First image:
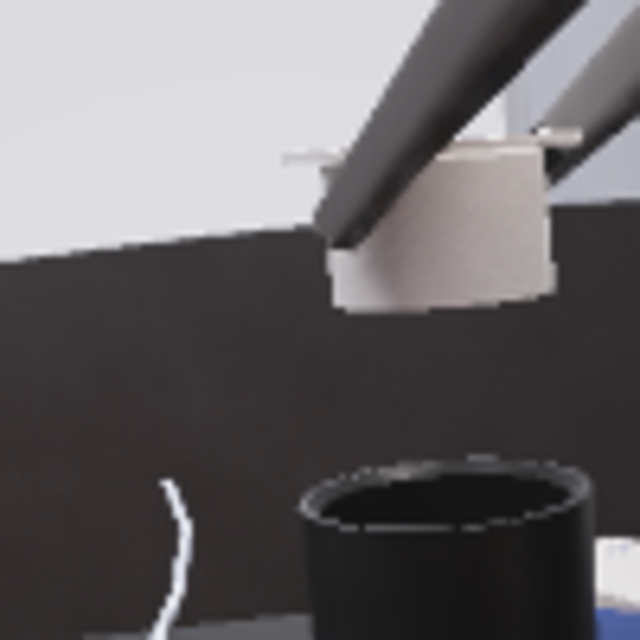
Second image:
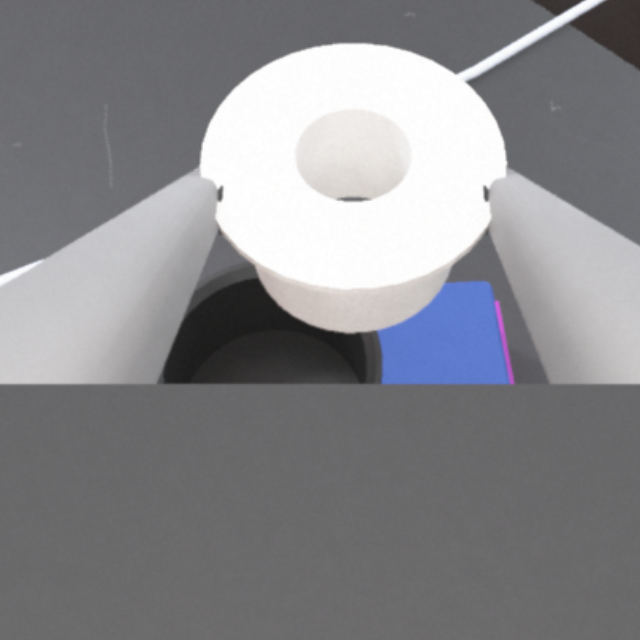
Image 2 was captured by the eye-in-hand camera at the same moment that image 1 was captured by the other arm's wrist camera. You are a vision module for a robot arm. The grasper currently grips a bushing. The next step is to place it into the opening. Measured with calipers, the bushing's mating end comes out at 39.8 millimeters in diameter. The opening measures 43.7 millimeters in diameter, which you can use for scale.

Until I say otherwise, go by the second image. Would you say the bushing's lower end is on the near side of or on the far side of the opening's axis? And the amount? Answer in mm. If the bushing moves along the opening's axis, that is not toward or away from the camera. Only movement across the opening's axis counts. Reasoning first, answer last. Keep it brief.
The second image: bottom at x=353, y=240, opening at x=265, y=361
The first image: bottom at x=444, y=295, opening at x=445, y=491
Let g be the gap along the axis, d the offset away from the second image's camera, and s the offset to the right in the second image
s ≈ 19.7 mm
In the second image it looks 19.9 mm out along the axis: 0.44 g + 0.89 d - 0.09 s = 19.9
In the first image it looks 35.6 mm out along the axis: 0.97 g + 0.12 d + 0.2 s = 35.6
Solving: g = 31.6 mm, d = 8.8 mm
Answer: Far side, 8.8 mm
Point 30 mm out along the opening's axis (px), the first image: x=431, y=318
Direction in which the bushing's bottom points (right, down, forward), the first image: [0.10, 0.94, 0.33]
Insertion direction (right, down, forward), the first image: [0.10, 0.94, 0.33]
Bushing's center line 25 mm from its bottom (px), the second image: x=353, y=164
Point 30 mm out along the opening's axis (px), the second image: x=254, y=290
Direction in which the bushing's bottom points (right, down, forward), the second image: [0.00, 0.68, 0.74]
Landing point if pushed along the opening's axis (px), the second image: x=353, y=317
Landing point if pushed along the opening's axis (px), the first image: x=457, y=463
